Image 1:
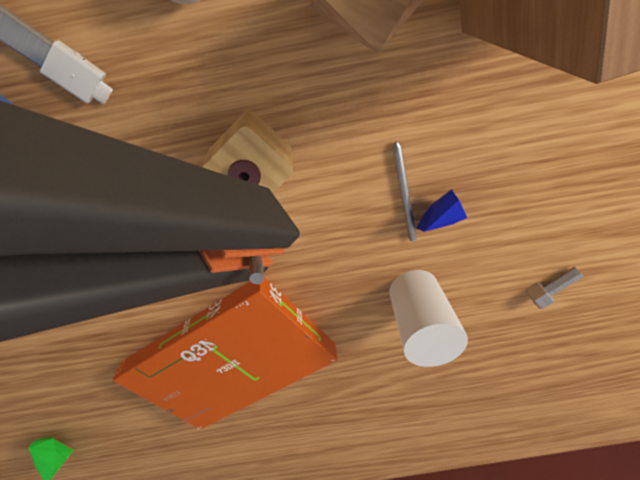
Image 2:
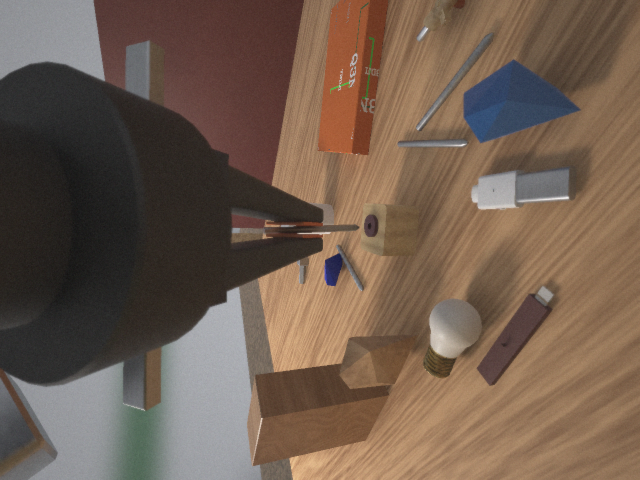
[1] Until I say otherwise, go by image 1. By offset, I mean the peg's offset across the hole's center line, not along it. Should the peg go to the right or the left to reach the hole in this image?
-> The left
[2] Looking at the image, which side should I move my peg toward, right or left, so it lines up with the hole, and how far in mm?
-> Left, 3.7 mm
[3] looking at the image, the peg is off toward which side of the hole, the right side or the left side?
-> the right side
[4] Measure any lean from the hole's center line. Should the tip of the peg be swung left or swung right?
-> It should be swung right.
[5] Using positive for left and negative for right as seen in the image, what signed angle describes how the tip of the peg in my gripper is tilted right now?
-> 6°
